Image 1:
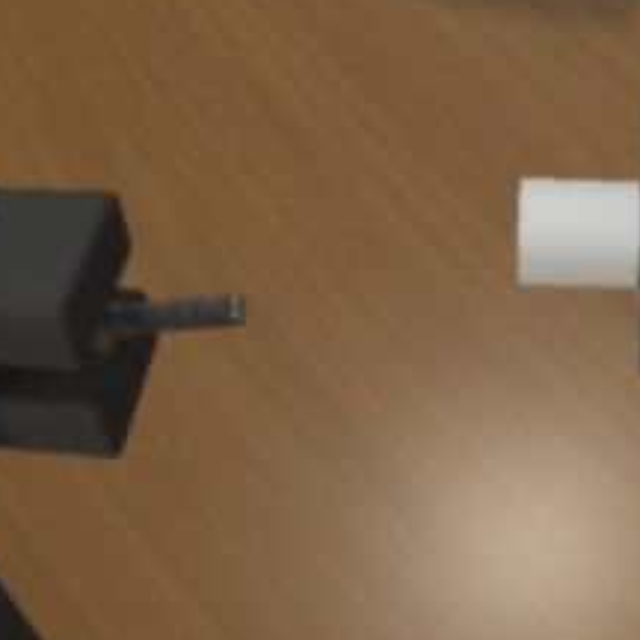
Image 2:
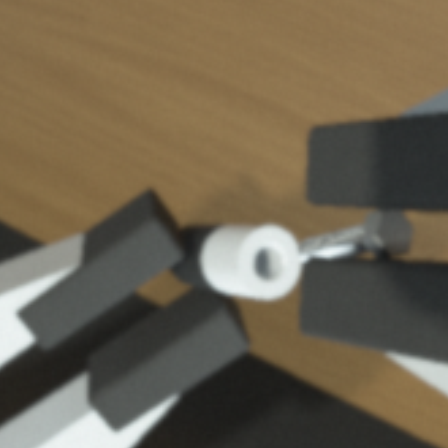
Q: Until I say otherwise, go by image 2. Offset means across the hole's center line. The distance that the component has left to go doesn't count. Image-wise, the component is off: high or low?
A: High
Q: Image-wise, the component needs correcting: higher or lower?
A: Lower
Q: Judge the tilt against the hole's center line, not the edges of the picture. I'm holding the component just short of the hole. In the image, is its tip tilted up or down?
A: Down
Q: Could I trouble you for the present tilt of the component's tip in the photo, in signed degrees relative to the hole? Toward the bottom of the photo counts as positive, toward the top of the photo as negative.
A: +10°
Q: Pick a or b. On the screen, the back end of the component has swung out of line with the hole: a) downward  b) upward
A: b
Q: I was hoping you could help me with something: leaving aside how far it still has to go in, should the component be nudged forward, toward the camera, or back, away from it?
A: back
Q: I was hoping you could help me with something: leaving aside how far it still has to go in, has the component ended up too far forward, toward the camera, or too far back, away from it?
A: forward
